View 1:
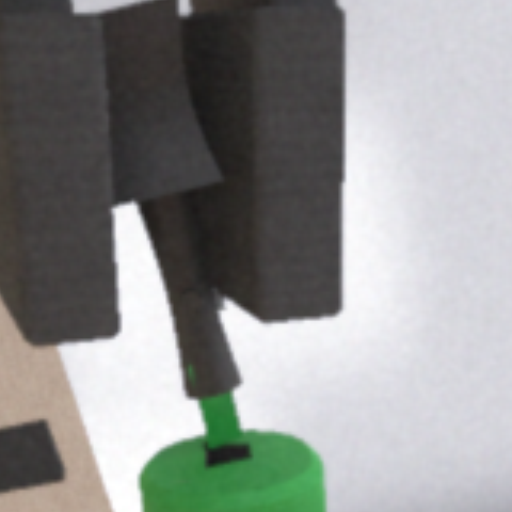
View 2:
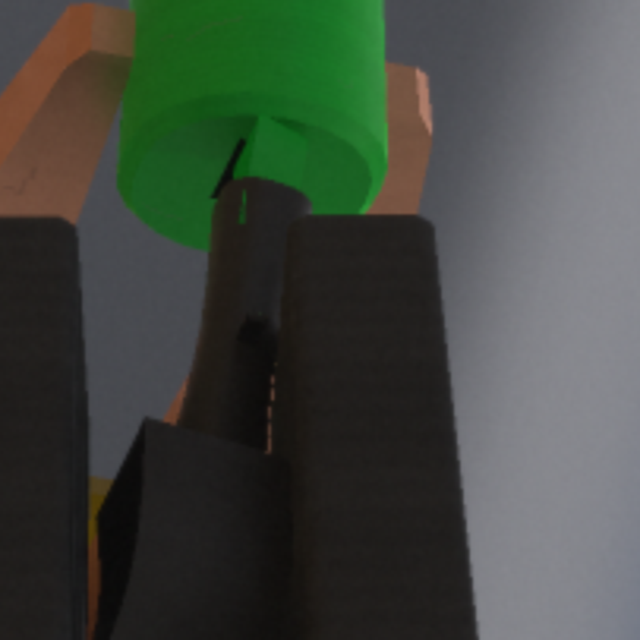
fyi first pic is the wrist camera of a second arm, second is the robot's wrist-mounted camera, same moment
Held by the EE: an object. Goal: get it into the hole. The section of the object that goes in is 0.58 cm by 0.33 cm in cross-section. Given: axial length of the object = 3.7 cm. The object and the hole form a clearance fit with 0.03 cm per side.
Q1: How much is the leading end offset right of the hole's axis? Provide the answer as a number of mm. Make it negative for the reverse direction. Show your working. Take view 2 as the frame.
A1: Leading end at [274, 146], hole at [257, 174]
Gap along the axis ≈ 0.4 mm
Pushed straight in, it lands at [274, 140]
Its miss has a component of 16.7 px right
Scale that way ≈ 16.66 px/mm
Offset = 16.7 / 16.66 = 1.0 mm
Answer: 1.0

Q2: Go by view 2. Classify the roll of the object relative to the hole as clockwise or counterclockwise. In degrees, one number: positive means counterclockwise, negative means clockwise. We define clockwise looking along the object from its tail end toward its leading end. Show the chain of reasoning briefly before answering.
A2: Across its leading end, its midline runs from [247, 138] to [300, 154]
Matched to the hole, that would run from [248, 138] to [300, 154]
So it's rolled about 1° counterclockwise
Answer: 1

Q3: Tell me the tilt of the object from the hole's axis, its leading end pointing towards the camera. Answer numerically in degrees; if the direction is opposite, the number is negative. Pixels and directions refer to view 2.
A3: -2

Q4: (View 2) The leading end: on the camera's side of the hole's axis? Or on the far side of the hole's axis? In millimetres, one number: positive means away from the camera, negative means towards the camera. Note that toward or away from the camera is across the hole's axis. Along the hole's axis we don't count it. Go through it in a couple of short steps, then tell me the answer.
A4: View 2: leading end at [274, 146], hole at [257, 174]
View 1: leading end at [225, 434], hole at [227, 452]
Let g be the gap along the axis, d the offset away from view 2's camera, and s the offset to the right in view 2
s ≈ 1.0 mm
In view 2 it looks -1.7 mm out along the axis: 0.84 g + 0.54 d = -1.7
In view 1 it looks 1.6 mm out along the axis: 0.94 g - 0.32 d + 0.09 s = 1.6
Solving: g = 0.3 mm, d = -3.7 mm
Answer: -3.7

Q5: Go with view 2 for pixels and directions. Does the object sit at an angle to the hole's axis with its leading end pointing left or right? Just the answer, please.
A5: Right

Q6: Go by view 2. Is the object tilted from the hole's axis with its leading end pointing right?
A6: Yes
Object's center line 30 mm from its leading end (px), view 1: [140, 95]
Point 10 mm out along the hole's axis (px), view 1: [217, 342]
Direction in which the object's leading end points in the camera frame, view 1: [0.23, 0.90, 0.38]
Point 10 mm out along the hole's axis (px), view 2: [254, 321]
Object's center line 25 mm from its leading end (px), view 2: [200, 538]
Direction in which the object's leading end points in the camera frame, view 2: [0.20, -0.72, 0.67]
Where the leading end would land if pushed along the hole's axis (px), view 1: [225, 438]

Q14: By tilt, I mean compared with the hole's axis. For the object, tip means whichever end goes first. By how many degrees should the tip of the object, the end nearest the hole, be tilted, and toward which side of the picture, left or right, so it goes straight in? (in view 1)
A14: 8° to the left

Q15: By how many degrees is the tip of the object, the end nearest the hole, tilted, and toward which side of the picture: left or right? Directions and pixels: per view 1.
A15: 8° to the right
